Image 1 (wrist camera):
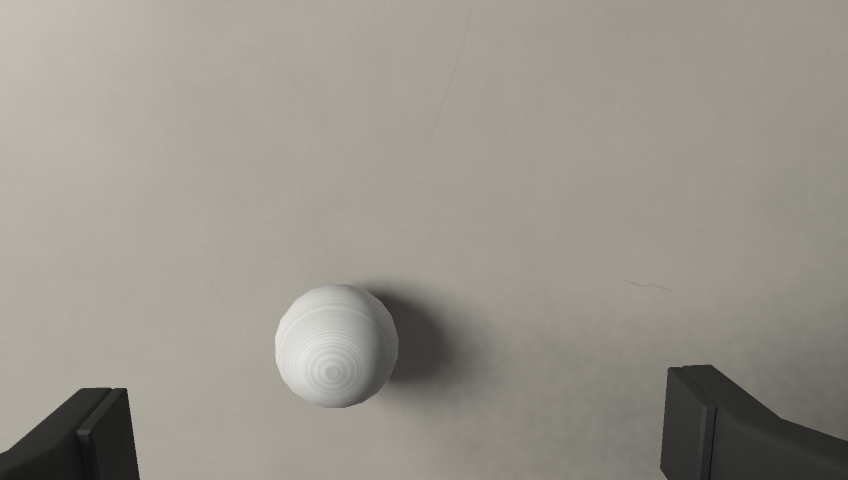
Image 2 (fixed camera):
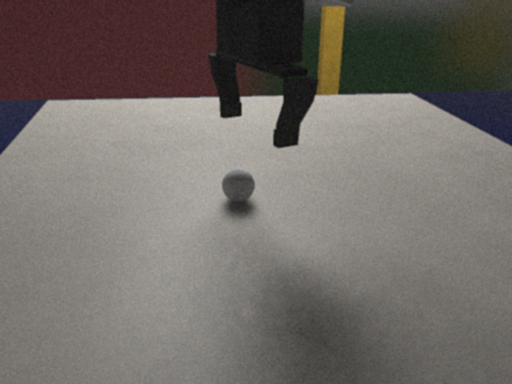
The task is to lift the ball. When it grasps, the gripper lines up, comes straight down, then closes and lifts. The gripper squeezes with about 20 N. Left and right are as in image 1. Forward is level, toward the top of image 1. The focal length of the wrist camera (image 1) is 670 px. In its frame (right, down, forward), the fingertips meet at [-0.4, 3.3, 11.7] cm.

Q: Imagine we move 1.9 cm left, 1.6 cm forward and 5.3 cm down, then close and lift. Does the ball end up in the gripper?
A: No

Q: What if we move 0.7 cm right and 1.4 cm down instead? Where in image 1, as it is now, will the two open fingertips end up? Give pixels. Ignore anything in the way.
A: [200, 399] and [671, 381]

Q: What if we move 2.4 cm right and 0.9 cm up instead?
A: [265, 467] and [825, 443]

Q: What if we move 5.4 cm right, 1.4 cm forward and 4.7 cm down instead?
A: [431, 276] and [809, 264]

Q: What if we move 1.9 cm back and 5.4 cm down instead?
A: [221, 393] and [576, 380]
